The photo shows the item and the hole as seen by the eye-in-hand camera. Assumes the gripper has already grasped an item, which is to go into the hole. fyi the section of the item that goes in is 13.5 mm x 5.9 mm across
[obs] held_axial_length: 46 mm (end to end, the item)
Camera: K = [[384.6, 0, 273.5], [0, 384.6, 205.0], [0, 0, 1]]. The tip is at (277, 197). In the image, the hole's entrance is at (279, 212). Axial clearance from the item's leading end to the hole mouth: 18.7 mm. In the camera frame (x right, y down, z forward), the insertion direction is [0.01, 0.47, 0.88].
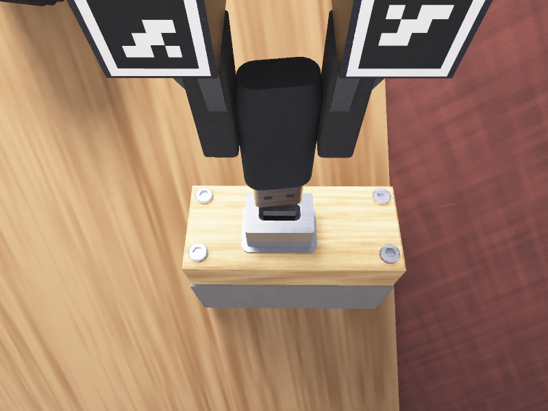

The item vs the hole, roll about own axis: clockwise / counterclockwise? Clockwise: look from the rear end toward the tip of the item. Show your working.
Across its tip, its midline runs from (254, 199) to (301, 194)
Matched to the hole, that would run from (254, 197) to (301, 197)
So it's rolled about 7° counterclockwise
So: counterclockwise

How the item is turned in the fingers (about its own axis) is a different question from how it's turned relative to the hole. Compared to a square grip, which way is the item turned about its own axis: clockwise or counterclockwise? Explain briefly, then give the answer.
Across its tip, its midline runs from (254, 199) to (301, 194)
Square in the fingers, that would run from (254, 197) to (301, 197)
So it's rolled about 7° counterclockwise
So: counterclockwise

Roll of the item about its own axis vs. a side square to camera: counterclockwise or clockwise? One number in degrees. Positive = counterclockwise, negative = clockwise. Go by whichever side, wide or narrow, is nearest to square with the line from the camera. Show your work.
Across its tip, its midline runs from (254, 199) to (301, 194)
Square to the camera, that would run from (254, 197) to (301, 197)
So it's rolled about 7° counterclockwise
So: 7

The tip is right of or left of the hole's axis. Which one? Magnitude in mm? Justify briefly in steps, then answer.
Tip at (277, 197), hole at (279, 212)
Gap along the axis ≈ 18.7 mm
Pushed straight in, it lands at (277, 225)
Its miss has a component of 1.6 px left
Scale that way ≈ 3.02 px/mm
Offset = 1.6 / 3.02 = 0.5 mm
So: 0.5 mm left

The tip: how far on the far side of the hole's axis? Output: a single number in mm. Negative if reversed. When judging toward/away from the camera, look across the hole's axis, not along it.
-4.8

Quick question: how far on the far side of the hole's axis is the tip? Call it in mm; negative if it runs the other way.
-4.8
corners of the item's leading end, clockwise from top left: (253, 190), (299, 186), (302, 203), (255, 208)
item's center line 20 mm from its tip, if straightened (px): (278, 155)
